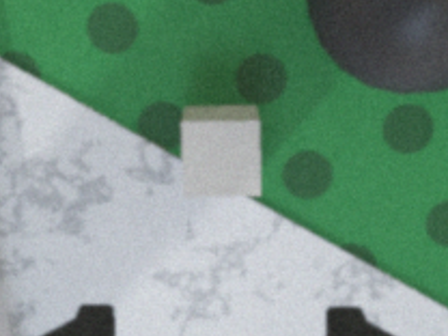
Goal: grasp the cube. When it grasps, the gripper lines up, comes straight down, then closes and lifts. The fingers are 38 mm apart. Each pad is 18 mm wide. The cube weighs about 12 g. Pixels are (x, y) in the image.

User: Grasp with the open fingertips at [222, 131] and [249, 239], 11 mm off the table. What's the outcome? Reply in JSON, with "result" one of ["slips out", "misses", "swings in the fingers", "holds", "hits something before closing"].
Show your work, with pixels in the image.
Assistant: Way in: a finger hits the cube at [252, 132].
Answer: {"result": "hits something before closing"}
